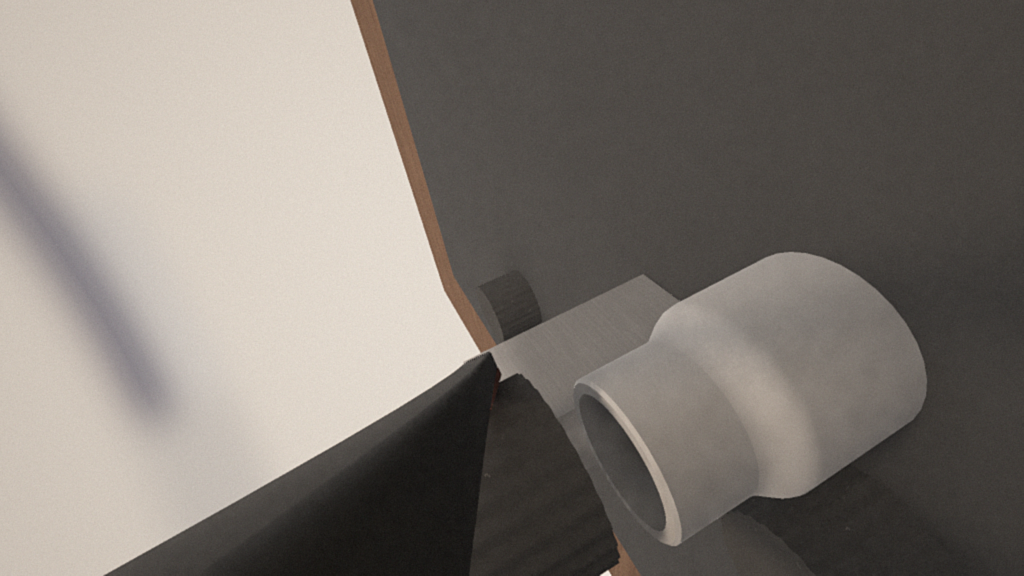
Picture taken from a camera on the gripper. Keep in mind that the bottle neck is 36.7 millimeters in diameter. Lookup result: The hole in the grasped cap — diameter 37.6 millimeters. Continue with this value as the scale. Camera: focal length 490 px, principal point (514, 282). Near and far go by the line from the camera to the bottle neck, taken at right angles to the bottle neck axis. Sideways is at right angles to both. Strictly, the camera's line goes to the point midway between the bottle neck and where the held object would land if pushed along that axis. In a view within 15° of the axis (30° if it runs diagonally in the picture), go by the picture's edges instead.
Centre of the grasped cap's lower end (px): (561, 463)
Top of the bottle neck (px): (618, 460)
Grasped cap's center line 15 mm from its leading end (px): (498, 499)
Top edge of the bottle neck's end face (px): (575, 385)
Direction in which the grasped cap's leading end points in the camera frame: [0.88, -0.41, 0.23]
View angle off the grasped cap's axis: 81 deg
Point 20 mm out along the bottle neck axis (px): (534, 509)
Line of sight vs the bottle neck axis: 75 deg
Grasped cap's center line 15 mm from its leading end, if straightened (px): (498, 499)
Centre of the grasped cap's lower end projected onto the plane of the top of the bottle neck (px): (602, 439)
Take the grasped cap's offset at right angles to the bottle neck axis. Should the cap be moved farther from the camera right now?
No
